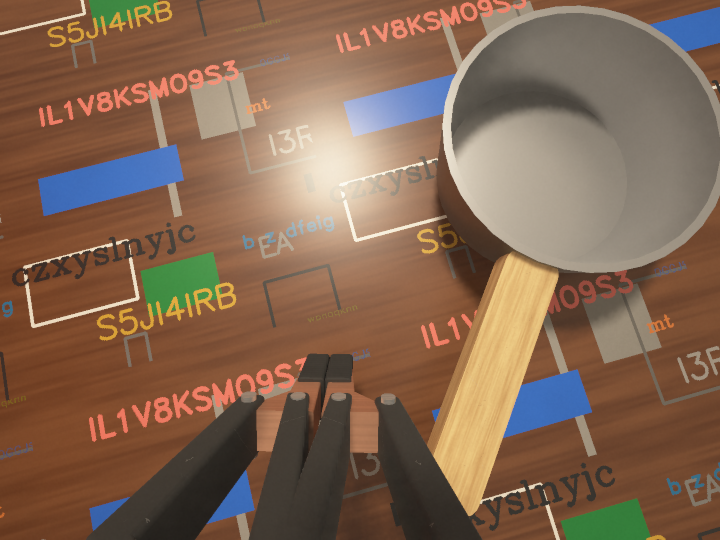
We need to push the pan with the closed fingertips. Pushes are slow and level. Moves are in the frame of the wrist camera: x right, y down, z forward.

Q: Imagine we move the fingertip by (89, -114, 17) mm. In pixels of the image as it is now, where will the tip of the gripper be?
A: (526, 115)

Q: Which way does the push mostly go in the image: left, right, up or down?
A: up

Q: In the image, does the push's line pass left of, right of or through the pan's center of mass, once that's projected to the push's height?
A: Left of it

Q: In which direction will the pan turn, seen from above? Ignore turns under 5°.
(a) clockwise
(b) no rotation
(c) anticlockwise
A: a
